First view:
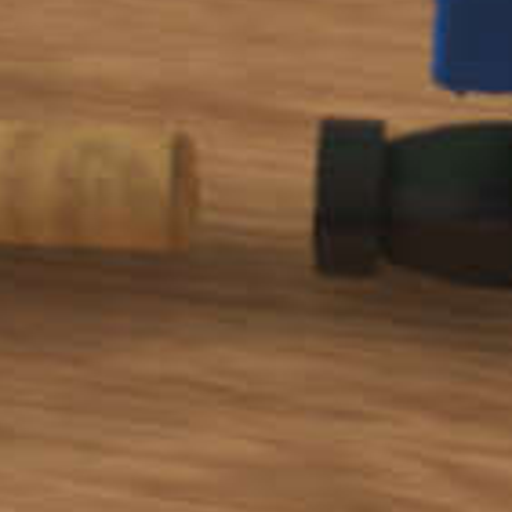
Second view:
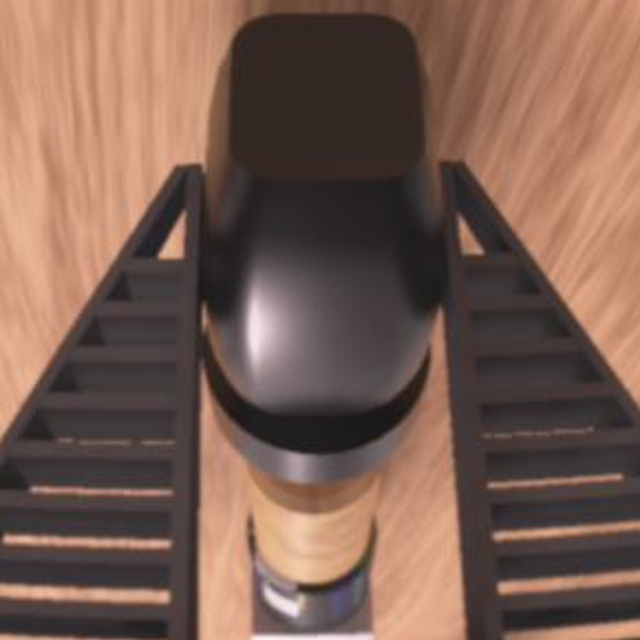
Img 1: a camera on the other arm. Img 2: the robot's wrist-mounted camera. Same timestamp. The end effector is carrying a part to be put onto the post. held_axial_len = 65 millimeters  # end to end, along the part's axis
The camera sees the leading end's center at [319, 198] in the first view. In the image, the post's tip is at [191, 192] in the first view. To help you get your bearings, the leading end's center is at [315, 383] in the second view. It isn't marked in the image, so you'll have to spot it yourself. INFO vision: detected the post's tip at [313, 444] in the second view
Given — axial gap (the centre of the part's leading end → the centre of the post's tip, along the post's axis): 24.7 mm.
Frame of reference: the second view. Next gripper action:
It's lined up and straight, so push it straight on.
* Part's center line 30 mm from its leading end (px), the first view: [477, 206]
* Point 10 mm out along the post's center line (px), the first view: [243, 194]
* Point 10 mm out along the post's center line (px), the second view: [314, 421]
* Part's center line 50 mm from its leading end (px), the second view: [322, 185]
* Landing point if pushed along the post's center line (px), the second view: [314, 444]
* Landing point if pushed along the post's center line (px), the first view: [191, 192]
